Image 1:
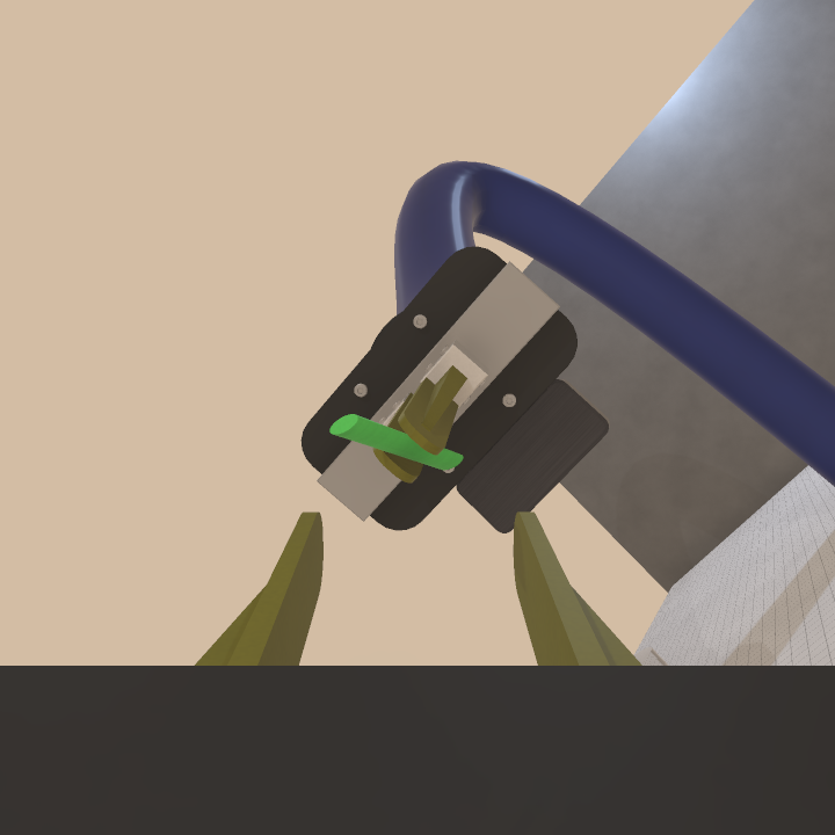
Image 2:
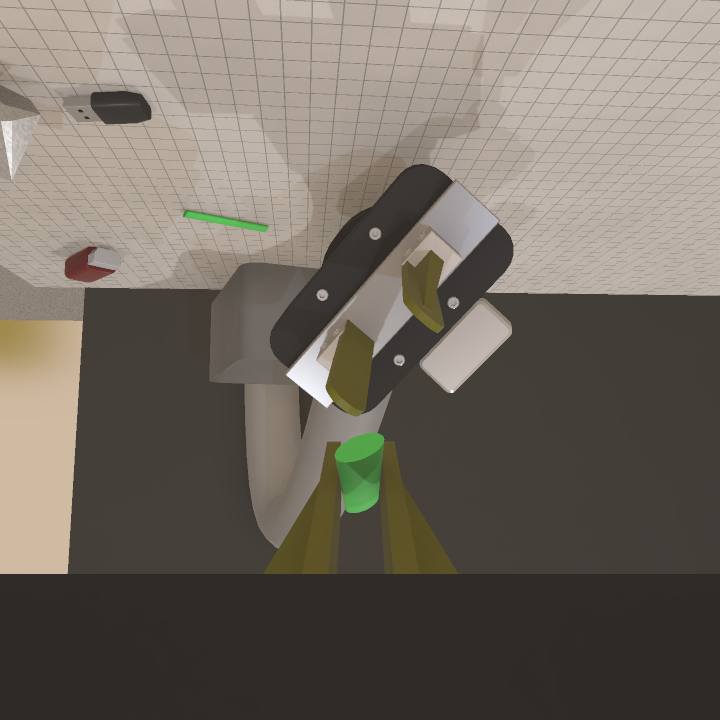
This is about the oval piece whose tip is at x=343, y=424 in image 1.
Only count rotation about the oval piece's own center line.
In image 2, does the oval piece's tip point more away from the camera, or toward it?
Away

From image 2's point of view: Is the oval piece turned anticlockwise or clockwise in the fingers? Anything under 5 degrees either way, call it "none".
Anticlockwise

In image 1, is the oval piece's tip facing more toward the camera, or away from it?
Toward

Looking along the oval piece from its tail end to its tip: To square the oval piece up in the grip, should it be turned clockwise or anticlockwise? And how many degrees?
23 degrees clockwise
